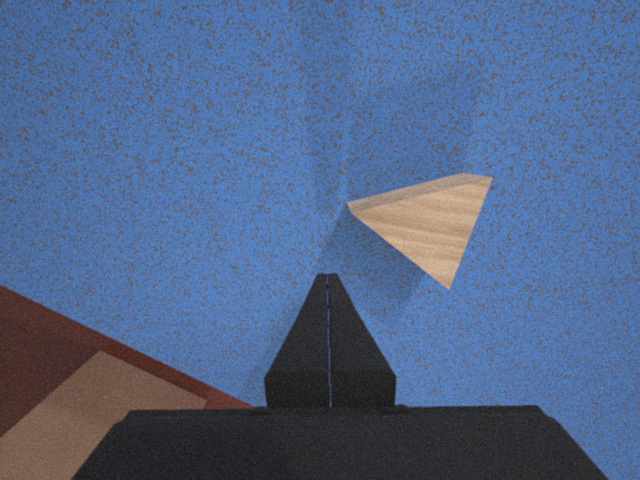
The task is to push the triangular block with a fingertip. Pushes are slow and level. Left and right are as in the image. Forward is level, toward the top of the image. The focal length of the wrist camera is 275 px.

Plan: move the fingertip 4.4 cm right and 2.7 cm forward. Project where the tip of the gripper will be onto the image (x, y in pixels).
(407, 234)

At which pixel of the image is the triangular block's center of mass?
(420, 222)

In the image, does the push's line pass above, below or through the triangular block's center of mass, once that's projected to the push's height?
Through it

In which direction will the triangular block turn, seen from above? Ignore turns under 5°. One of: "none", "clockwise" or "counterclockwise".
none

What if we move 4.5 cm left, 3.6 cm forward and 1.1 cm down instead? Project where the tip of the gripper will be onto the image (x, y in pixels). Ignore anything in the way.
(251, 214)

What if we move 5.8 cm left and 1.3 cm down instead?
(236, 268)

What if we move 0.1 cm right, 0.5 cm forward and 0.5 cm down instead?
(328, 268)
